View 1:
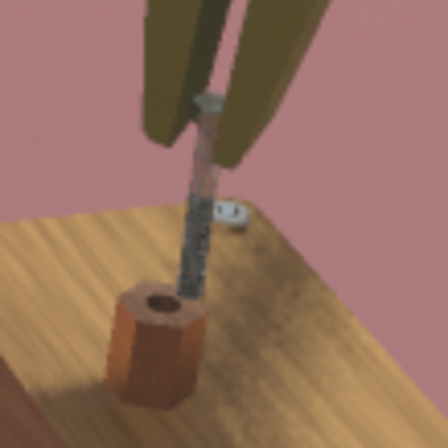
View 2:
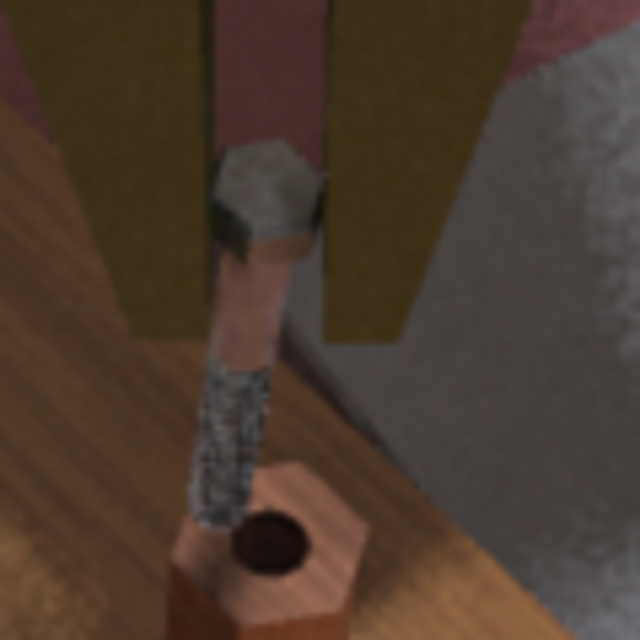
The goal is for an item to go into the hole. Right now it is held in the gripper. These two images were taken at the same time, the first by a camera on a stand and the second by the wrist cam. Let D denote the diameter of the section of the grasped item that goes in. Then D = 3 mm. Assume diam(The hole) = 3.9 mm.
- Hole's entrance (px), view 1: x=163, y=303
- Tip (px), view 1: x=189, y=293
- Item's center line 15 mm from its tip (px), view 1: x=205, y=168
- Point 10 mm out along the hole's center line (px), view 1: x=177, y=221
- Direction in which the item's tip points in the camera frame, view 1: [-0.14, 0.93, 0.35]
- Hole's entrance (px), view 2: x=270, y=543
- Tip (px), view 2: x=217, y=506
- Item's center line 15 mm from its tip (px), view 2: x=249, y=306
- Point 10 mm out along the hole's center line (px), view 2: x=286, y=418
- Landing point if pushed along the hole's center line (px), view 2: x=214, y=533
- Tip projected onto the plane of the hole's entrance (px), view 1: x=185, y=312
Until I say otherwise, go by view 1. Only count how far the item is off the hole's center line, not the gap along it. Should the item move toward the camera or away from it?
away
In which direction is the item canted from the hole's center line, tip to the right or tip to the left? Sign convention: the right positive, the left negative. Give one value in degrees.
2.0
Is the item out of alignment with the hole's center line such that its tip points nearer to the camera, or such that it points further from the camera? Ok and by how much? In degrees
0.5° nearer
